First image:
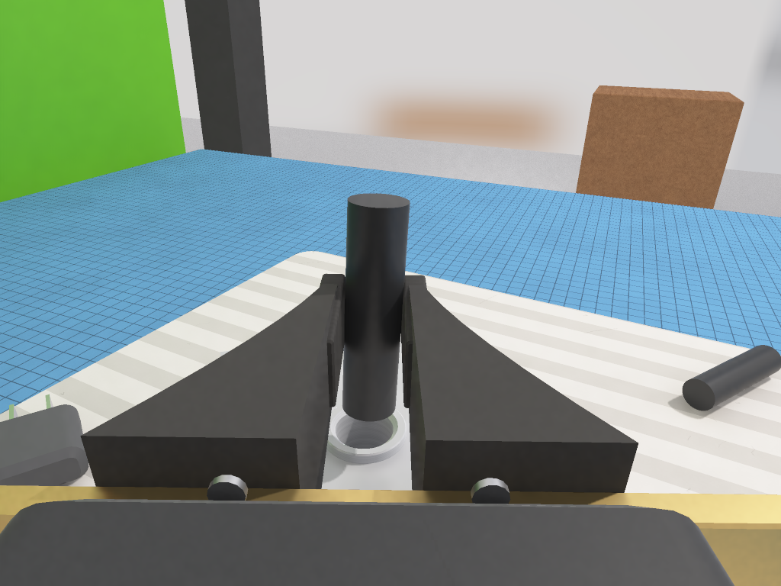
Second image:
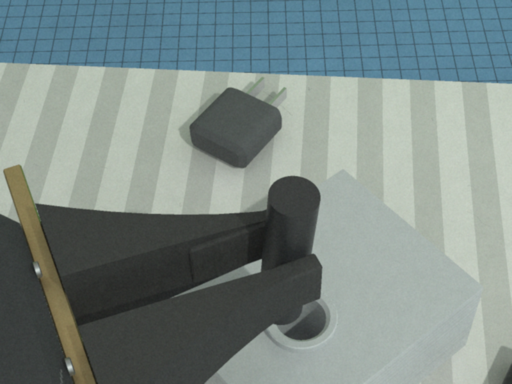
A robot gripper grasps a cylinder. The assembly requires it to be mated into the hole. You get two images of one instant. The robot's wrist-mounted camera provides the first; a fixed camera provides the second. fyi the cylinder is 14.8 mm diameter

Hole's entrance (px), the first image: [364, 425]
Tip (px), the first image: [368, 405]
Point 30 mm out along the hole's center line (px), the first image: [364, 340]
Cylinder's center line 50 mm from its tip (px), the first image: [377, 231]
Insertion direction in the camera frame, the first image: [-0.02, 0.90, 0.44]
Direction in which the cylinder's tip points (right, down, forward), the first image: [-0.06, 0.92, 0.39]
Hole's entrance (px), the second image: [300, 315]
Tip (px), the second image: [280, 305]
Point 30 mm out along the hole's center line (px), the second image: [302, 265]
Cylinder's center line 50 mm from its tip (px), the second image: [292, 212]
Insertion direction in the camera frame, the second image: [0.02, 0.64, 0.77]
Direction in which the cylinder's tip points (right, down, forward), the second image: [-0.05, 0.63, 0.78]
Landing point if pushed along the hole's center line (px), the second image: [279, 328]
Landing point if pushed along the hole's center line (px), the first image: [368, 444]

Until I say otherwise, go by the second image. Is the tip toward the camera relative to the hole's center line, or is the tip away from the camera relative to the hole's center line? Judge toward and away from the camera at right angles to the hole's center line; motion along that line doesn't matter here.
Toward

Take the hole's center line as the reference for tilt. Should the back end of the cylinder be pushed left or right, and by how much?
Left, 3.9°

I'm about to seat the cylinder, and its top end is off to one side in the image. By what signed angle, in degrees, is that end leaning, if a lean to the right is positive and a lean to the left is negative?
3.9°

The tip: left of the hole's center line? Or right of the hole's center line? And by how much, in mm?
Left, 7 mm

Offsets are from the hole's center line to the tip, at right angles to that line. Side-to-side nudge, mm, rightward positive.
7 mm
